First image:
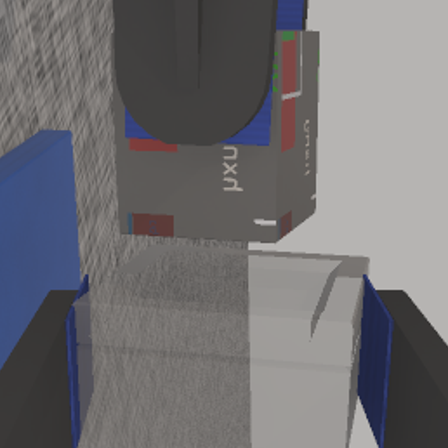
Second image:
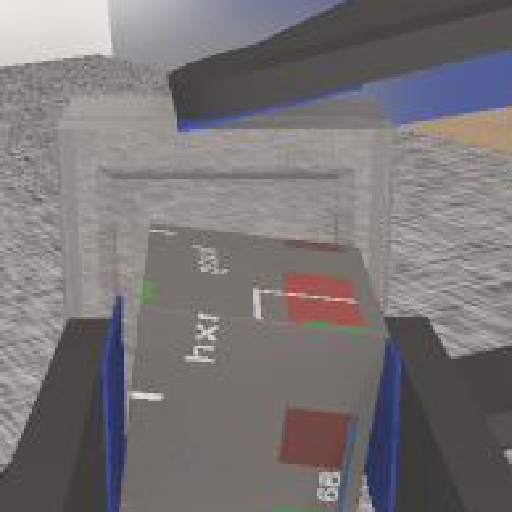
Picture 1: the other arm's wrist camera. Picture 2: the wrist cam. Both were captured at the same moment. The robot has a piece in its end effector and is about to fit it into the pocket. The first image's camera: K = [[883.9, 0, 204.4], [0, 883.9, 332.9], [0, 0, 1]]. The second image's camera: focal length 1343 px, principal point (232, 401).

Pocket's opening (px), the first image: (235, 277)
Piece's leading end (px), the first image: (222, 223)
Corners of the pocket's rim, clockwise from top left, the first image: (127, 293), (175, 252), (330, 262), (312, 307)
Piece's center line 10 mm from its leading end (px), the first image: (221, 163)
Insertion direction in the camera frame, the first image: [-0.01, 0.95, 0.32]
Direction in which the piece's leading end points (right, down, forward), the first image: [0.02, 0.95, 0.31]
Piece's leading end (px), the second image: (241, 332)
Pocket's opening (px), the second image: (226, 292)
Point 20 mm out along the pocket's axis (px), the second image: (228, 343)
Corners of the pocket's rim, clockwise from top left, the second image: (110, 182), (341, 182), (333, 395), (117, 396)
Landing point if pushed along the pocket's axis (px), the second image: (240, 308)
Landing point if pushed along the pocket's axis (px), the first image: (221, 278)

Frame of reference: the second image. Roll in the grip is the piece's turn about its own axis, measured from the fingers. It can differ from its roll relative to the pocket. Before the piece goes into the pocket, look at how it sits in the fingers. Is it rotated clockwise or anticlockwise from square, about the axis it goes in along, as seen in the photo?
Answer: It's rotated clockwise from square.

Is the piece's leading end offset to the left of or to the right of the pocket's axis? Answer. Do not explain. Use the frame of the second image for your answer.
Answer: Right

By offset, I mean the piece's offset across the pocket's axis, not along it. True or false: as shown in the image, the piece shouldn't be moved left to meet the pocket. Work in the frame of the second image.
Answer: False

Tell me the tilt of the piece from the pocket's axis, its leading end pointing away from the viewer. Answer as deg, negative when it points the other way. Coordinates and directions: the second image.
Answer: -1

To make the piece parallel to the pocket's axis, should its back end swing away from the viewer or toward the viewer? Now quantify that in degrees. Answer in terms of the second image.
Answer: Toward, 1 degree

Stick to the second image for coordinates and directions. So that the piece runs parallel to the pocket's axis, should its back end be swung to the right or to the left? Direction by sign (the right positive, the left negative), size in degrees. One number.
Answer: 0

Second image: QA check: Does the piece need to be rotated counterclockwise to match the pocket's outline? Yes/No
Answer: Yes

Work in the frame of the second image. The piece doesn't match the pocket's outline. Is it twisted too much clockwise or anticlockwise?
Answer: clockwise

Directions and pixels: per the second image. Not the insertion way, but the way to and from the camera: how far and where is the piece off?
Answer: 2 mm too far from the camera

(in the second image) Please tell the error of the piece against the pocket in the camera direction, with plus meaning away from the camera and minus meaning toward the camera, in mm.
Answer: +2 mm
